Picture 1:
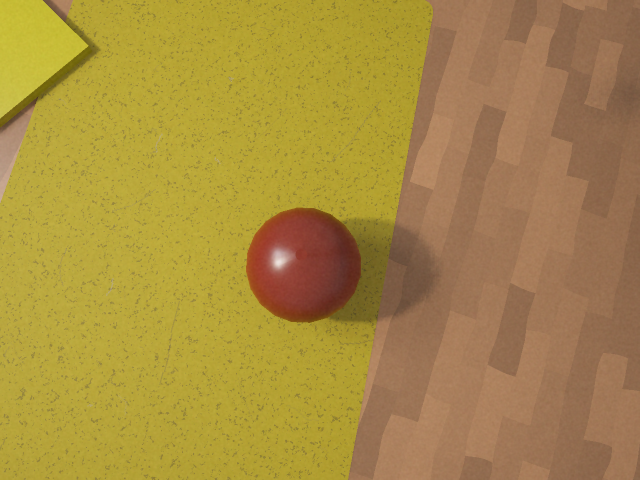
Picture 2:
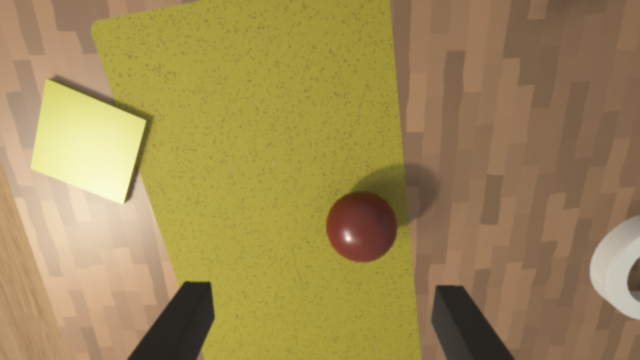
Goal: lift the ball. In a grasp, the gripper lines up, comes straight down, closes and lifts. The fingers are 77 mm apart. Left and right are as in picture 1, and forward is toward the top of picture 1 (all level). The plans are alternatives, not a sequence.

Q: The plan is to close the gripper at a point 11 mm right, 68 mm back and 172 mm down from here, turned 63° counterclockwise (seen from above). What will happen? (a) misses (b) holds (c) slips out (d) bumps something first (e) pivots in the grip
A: b

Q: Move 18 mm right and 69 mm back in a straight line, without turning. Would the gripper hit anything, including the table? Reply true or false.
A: false

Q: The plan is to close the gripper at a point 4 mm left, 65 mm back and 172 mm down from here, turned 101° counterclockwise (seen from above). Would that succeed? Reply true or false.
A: true

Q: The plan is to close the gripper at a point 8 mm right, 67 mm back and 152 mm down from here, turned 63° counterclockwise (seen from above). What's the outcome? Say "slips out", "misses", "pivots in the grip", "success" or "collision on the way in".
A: slips out

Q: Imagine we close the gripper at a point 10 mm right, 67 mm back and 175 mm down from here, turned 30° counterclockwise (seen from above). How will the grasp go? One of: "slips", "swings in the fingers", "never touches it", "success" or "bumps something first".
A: success

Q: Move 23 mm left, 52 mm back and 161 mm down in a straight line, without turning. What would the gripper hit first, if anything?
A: The ball
